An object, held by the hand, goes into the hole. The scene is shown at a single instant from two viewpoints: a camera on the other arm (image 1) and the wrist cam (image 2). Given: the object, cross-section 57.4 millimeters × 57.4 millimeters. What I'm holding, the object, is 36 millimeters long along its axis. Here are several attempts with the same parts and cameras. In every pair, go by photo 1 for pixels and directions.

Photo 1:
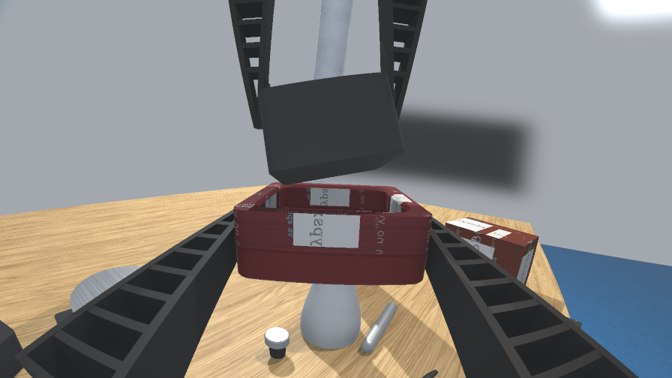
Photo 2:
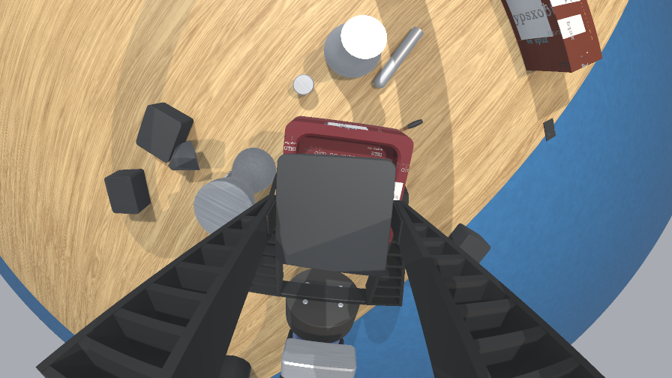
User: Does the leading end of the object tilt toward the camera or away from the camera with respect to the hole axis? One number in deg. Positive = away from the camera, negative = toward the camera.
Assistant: -12.5
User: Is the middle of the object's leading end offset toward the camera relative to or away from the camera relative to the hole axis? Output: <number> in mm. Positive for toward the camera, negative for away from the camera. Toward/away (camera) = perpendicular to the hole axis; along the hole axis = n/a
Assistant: +4
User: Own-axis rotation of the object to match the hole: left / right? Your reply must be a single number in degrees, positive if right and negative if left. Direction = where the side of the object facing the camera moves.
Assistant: -5.2

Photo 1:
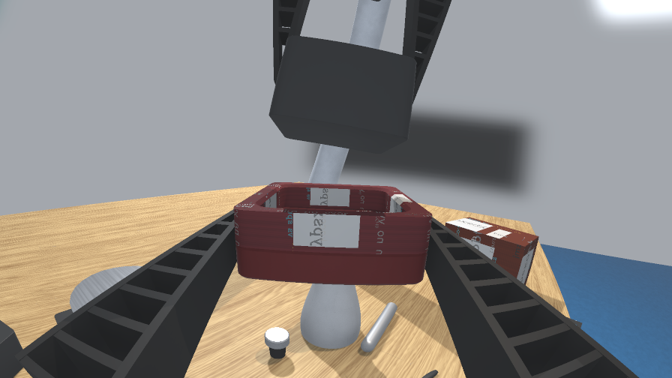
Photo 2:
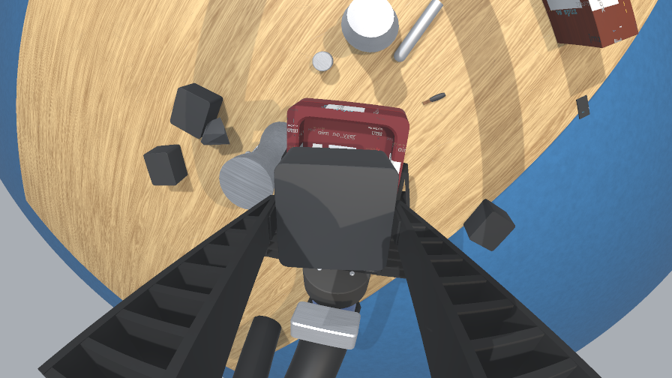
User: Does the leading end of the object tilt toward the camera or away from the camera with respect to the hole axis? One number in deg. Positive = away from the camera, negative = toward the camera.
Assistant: -8.8
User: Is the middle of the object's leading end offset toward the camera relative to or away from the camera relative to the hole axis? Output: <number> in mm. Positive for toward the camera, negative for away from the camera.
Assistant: +5
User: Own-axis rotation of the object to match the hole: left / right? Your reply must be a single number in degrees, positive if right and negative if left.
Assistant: -2.4

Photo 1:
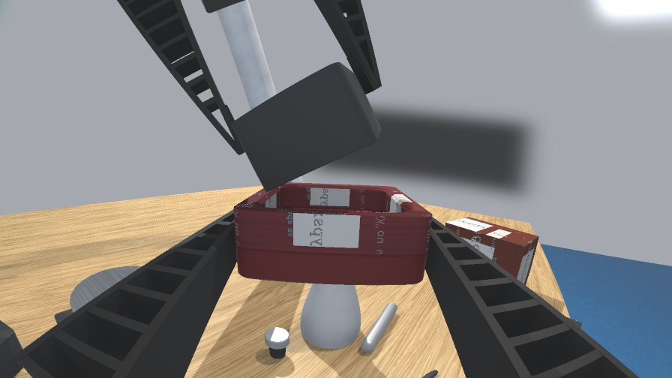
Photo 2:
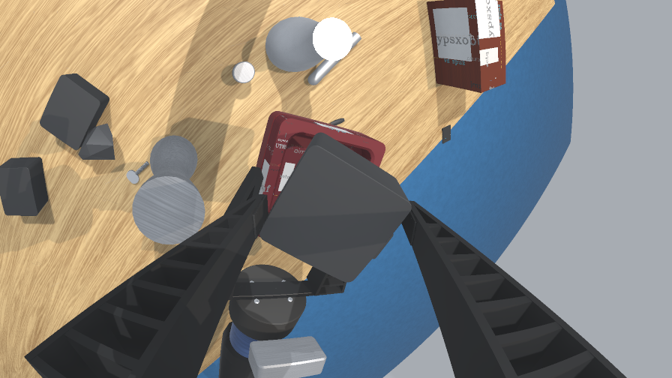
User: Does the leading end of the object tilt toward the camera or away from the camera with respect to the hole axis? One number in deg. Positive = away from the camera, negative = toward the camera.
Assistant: +3.5
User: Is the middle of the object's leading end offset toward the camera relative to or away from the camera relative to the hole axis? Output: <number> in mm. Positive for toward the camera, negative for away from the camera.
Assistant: -4
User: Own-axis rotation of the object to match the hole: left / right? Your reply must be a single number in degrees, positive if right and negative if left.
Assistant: +13.3
